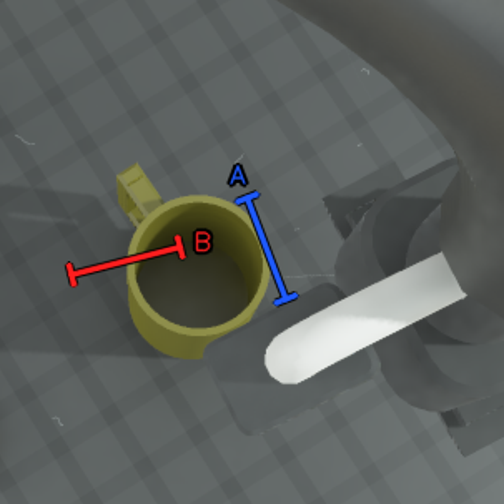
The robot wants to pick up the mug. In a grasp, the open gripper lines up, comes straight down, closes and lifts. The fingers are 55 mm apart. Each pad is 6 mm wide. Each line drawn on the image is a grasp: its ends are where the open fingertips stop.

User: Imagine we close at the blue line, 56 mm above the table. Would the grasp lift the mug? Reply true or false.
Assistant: false
